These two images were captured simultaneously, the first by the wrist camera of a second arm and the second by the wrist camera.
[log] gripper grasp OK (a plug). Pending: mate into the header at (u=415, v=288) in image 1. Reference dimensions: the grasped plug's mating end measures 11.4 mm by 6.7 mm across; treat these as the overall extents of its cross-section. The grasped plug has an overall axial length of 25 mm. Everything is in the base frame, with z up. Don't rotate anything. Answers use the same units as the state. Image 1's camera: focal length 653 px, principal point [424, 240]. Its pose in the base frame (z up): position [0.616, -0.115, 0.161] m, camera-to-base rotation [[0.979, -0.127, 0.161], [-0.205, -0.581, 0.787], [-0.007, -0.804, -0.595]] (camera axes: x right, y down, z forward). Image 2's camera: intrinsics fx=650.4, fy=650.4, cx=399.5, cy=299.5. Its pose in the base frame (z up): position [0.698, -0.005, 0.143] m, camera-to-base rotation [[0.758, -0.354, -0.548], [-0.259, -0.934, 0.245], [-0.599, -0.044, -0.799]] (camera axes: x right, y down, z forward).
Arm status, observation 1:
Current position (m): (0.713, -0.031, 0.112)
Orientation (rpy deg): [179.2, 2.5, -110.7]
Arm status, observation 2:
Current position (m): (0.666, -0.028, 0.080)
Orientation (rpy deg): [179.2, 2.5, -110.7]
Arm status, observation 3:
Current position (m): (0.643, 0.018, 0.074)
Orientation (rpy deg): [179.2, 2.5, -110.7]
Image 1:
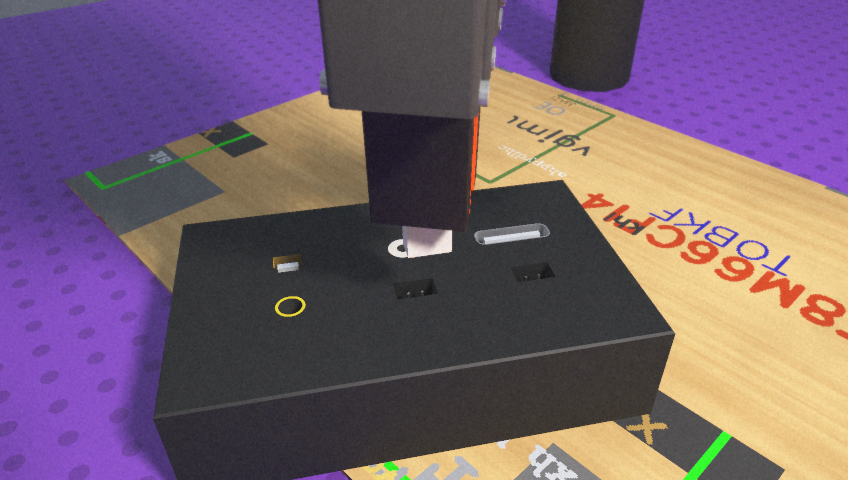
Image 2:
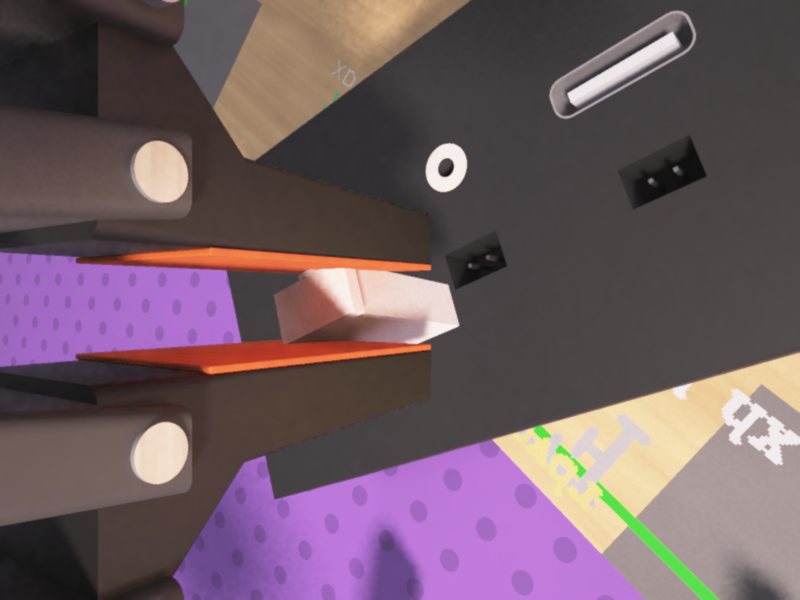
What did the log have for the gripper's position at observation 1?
(0.713, -0.031, 0.112)
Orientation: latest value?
[179.2, 2.5, -110.7]
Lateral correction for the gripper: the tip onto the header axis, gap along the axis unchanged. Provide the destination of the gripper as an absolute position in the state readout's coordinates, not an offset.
(0.642, 0.031, 0.074)
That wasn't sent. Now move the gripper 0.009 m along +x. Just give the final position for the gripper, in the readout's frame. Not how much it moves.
(0.652, 0.018, 0.074)
